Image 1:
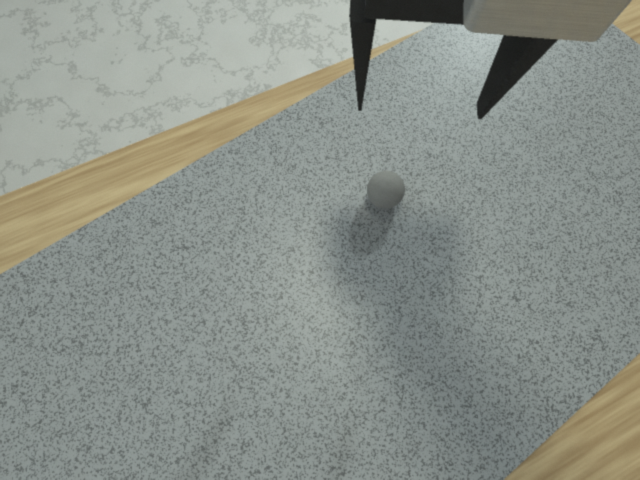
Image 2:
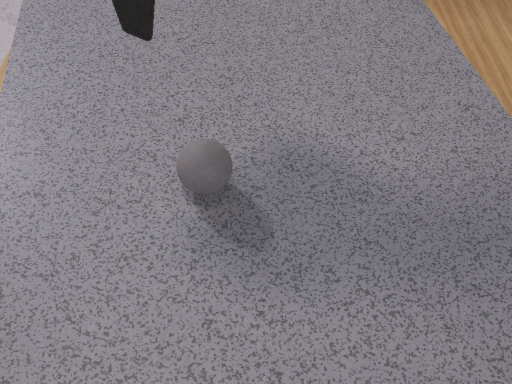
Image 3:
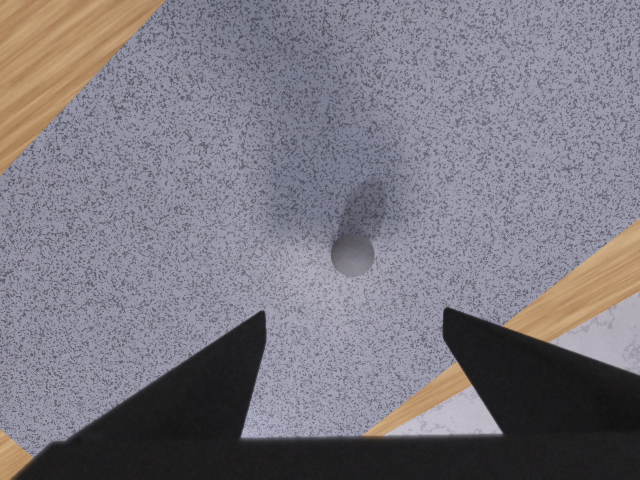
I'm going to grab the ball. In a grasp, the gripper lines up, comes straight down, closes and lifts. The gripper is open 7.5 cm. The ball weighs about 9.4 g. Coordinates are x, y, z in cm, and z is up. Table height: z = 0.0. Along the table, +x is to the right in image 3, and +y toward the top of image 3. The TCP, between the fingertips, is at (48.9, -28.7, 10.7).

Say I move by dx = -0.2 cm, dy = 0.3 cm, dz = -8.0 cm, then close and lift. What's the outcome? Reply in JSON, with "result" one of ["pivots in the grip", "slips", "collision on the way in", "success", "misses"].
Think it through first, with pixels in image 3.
Open fingertips: (283, 271) and (393, 269)
Their height above the table: 2.7 cm
Way in: clear.
The fingers overlap it by 0.4 cm from their tips.
They meet a corner or a slope.
That's too steep for friction to hold.
Answer: {"result": "slips"}
